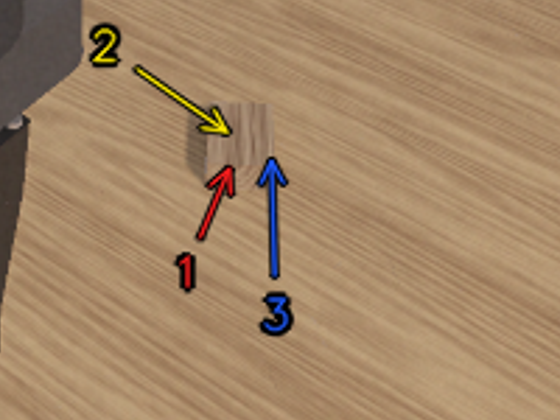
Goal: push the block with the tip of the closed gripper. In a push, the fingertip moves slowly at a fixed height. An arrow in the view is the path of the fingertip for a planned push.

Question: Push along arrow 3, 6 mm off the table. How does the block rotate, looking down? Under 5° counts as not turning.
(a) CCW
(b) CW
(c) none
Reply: a
